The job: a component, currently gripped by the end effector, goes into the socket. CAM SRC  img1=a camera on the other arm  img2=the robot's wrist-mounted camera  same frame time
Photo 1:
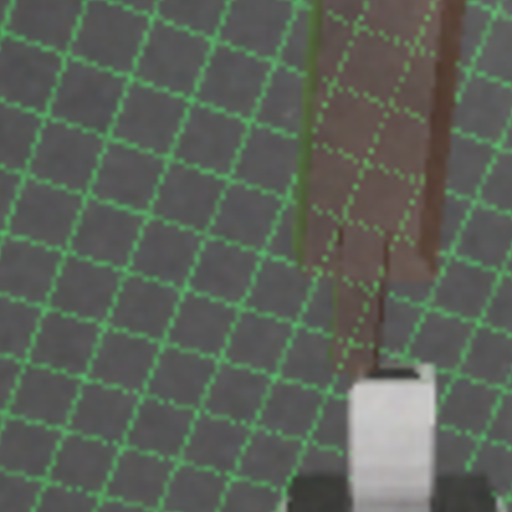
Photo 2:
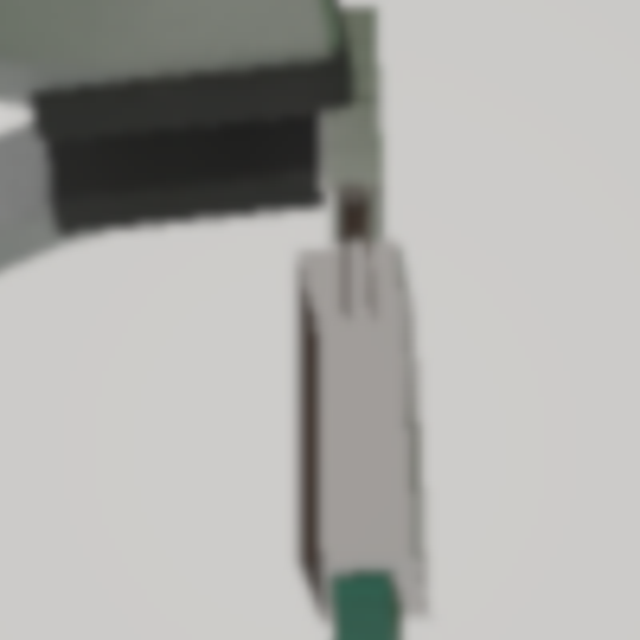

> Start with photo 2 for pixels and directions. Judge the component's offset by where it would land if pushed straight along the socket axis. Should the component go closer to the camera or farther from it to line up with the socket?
Farther

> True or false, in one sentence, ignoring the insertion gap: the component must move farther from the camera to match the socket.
True, it must move farther from the camera.

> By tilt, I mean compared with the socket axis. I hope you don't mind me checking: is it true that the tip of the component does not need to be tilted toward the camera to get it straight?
Yes
